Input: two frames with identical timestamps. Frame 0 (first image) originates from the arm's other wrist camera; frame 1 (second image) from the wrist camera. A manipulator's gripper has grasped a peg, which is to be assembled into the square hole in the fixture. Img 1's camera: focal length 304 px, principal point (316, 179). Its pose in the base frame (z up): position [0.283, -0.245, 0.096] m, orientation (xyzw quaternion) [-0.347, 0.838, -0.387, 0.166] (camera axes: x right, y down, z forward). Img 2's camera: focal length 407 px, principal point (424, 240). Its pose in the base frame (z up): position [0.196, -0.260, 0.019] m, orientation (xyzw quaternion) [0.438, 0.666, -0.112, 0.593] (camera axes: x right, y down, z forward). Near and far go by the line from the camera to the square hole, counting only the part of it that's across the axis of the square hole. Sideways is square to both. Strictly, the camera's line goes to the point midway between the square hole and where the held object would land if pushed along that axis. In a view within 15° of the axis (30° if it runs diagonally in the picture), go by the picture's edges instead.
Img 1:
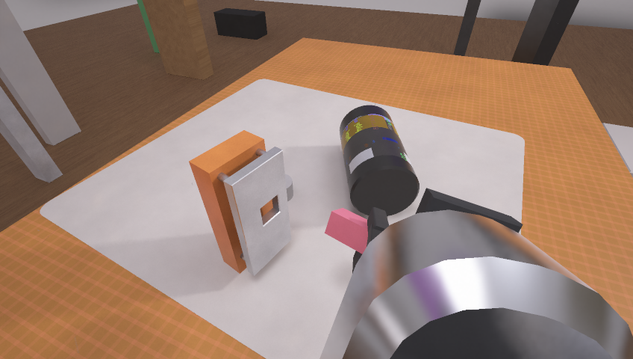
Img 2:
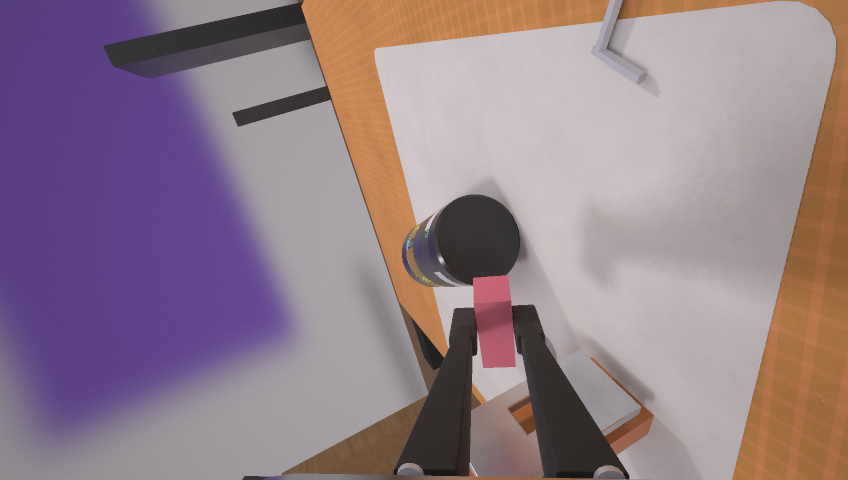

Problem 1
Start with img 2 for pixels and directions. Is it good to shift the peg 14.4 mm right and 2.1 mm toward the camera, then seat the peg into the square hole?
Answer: No. Roll the peg 31° counterclockwise, as seen from its back end. Then make that move, and push it straight in.
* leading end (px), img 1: (333, 220)
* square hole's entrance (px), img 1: (270, 210)
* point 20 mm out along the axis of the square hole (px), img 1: (293, 223)
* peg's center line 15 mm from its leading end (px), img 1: (355, 231)
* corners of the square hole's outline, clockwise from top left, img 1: (260, 208), (277, 194), (280, 211), (263, 225)
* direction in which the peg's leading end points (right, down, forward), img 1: [-0.80, -0.36, 0.48]
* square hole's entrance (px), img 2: (530, 412)
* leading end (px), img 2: (498, 354)
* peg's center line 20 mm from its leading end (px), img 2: (495, 325)
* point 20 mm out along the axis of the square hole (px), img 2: (530, 390)
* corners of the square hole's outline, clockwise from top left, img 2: (508, 407), (533, 393), (554, 418), (527, 434)
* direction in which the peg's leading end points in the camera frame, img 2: [0.17, 0.78, 0.59]
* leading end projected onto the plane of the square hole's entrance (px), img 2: (502, 407)
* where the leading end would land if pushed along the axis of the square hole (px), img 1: (279, 190)

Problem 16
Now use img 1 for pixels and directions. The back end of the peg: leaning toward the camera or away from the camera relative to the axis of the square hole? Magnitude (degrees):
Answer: 1° toward
